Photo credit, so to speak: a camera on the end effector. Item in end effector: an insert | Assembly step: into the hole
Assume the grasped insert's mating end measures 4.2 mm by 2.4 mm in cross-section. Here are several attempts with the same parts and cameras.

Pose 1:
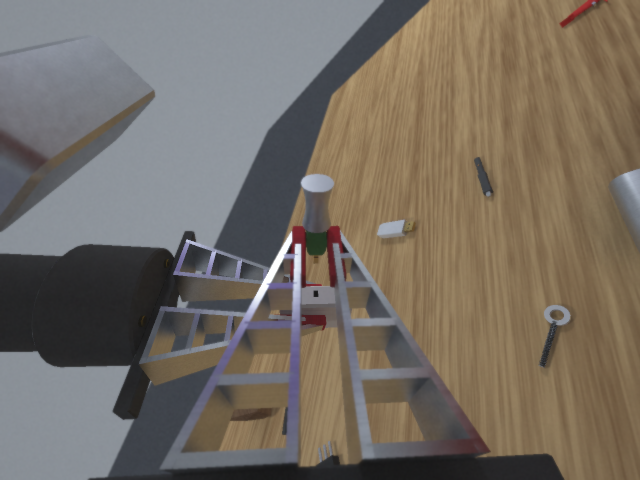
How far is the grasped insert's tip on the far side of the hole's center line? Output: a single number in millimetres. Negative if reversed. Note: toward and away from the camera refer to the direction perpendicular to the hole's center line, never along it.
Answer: 2
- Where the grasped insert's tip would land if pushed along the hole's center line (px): (314, 291)
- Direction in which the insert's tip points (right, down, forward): [-0.03, 0.72, 0.70]

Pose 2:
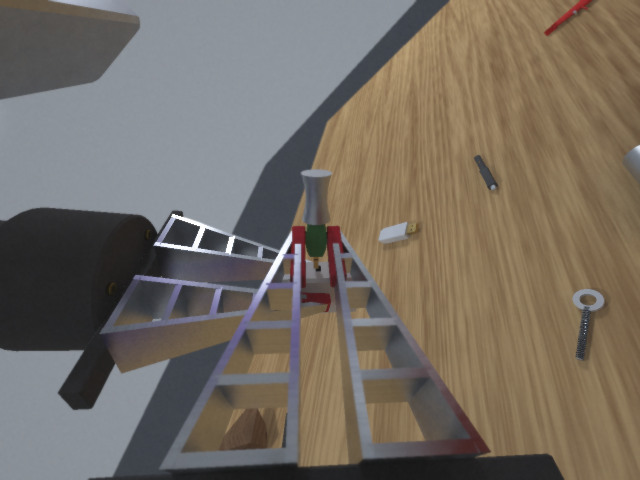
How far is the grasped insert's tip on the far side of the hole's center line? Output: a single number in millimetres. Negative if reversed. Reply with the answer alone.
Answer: -1
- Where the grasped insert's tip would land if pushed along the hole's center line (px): (315, 270)
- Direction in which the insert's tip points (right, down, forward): [-0.01, 0.89, 0.46]

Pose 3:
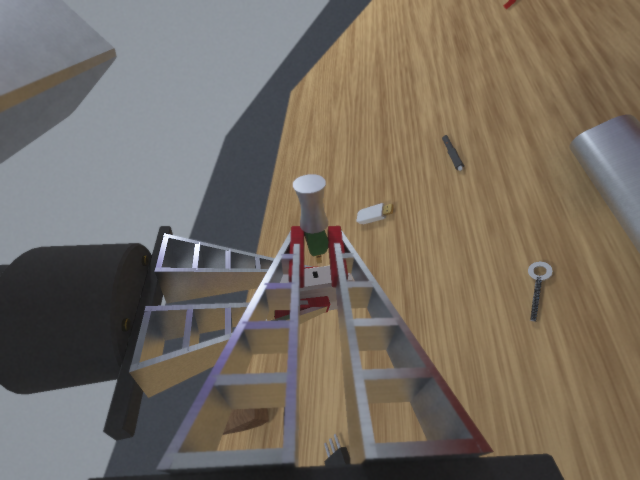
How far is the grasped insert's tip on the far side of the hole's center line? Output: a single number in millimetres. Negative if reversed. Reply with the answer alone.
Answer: 0
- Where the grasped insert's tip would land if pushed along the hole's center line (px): (318, 275)
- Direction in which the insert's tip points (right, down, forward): [0.08, 0.71, 0.70]

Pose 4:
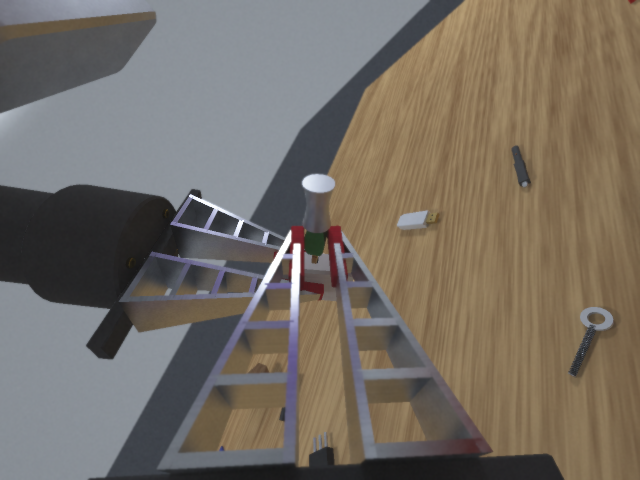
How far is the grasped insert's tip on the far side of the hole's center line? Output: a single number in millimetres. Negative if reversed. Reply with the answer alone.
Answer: -4
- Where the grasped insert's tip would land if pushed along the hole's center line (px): (314, 265)
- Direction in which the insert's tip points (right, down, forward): [-0.05, 0.72, 0.70]

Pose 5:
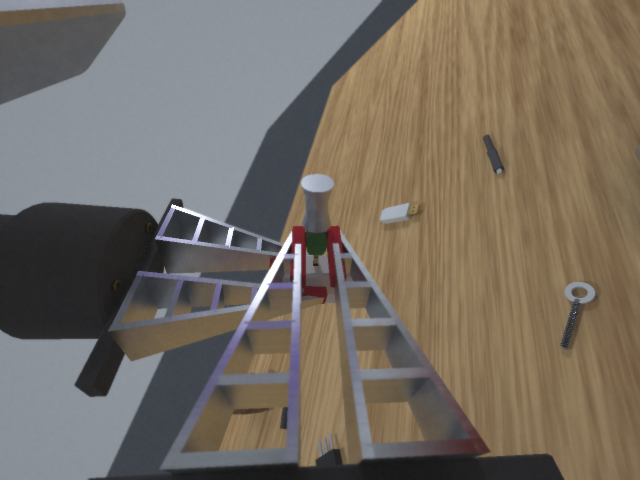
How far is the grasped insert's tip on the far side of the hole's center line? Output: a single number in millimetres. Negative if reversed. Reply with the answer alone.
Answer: 0
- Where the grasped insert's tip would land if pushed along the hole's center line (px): (315, 262)
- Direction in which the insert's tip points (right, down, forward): [-0.03, 0.72, 0.70]

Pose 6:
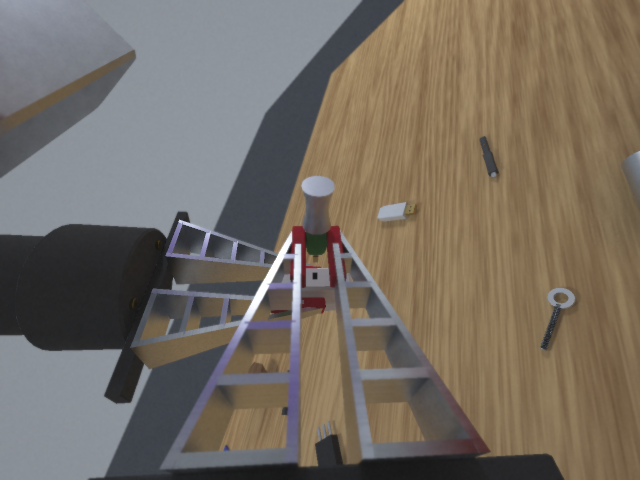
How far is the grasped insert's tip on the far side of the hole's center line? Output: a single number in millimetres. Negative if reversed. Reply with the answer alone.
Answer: 0
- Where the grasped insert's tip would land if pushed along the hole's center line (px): (314, 275)
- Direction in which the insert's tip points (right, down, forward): [-0.04, 0.67, 0.74]

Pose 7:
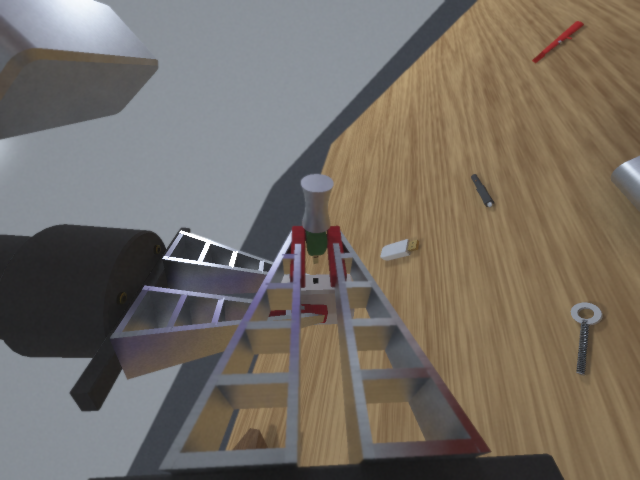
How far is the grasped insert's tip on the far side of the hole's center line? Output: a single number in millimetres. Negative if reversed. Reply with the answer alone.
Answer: 2
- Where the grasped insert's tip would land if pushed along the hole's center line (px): (315, 277)
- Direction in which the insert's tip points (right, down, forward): [-0.03, 0.72, 0.70]

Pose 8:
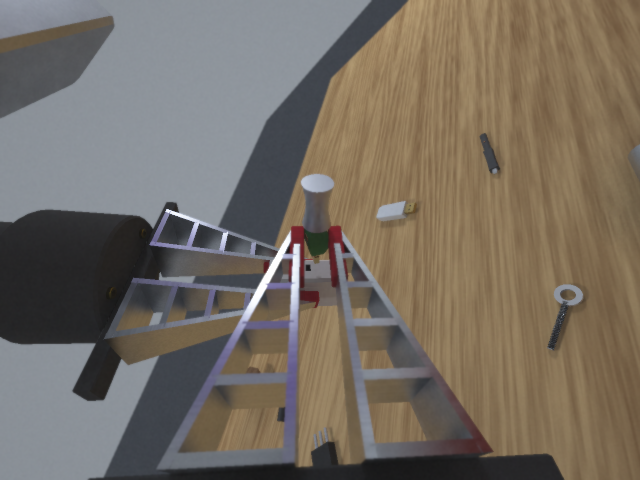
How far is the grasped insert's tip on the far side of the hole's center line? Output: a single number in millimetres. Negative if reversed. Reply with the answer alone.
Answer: 0
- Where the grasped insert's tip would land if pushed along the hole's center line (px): (315, 267)
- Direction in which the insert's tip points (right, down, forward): [-0.03, 0.72, 0.70]
